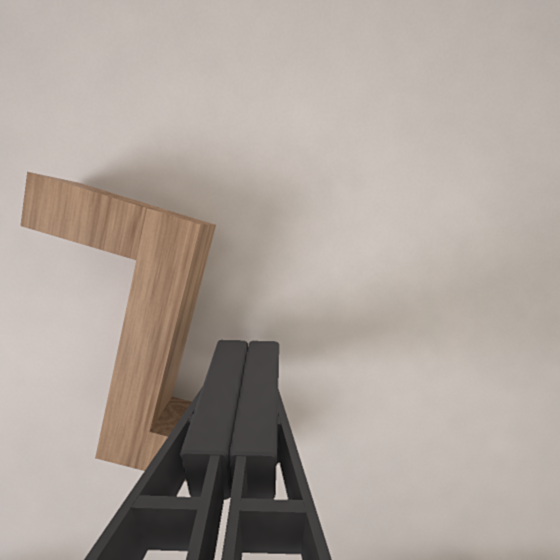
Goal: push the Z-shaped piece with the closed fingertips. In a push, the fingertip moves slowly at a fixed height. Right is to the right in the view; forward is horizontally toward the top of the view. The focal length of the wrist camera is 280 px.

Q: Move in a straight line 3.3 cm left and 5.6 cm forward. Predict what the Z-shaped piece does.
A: It slides, and turns counterclockwise by about 25° (seen from above).

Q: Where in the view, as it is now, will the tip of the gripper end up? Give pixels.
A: [141, 195]

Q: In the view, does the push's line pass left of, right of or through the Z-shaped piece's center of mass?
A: Right of it
